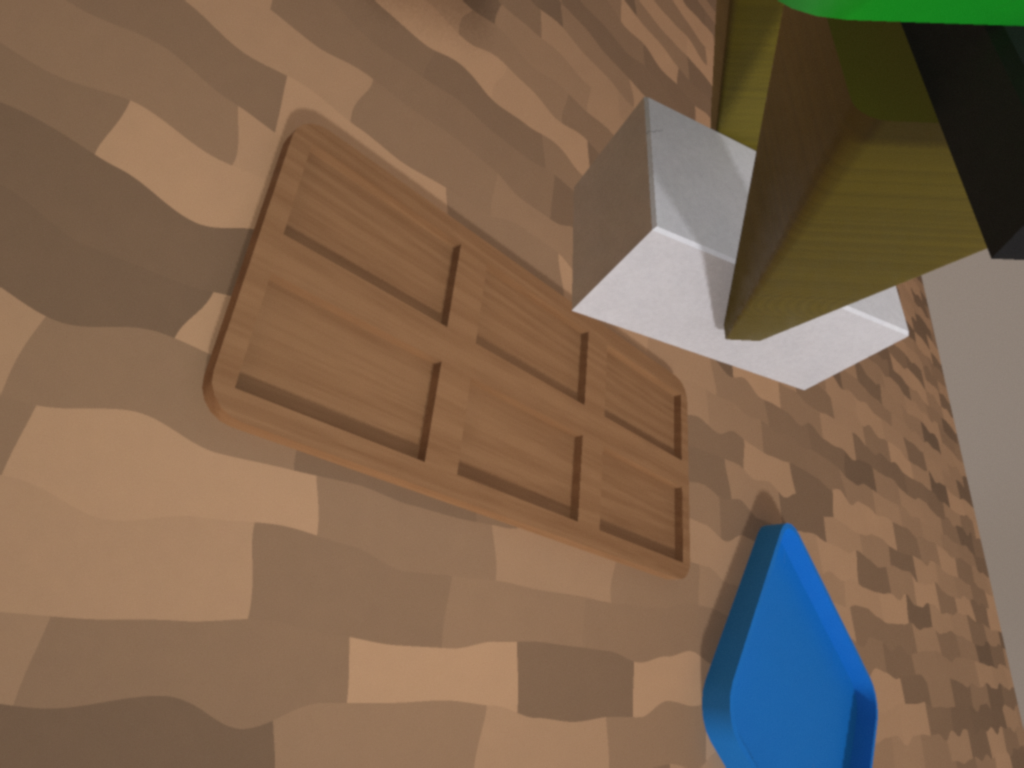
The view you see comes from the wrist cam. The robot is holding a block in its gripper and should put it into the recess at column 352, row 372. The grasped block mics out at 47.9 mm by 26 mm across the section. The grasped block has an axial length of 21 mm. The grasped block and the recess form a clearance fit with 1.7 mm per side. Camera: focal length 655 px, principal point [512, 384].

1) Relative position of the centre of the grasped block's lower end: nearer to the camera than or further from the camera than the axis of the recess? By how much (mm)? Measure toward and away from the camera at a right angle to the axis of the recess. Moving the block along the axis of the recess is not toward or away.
further, 12 mm

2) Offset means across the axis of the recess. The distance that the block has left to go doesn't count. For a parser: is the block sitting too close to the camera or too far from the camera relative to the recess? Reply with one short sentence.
It is too far from the camera.

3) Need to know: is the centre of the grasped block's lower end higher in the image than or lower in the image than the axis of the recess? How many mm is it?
lower, 11 mm

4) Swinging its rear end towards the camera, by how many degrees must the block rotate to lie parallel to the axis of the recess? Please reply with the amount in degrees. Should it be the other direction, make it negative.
-13.0

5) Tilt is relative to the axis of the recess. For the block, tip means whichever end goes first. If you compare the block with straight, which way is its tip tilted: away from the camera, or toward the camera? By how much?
Away from the camera, 13.0 degrees
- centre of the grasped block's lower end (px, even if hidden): [689, 292]
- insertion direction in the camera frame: [-0.71, 0.24, 0.66]
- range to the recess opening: 16.4 cm
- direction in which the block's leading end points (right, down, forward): [-0.43, 0.42, 0.80]

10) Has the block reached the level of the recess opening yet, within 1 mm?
no
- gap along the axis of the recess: 82 mm
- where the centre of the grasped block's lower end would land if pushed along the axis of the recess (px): [405, 397]
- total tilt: 20.8°
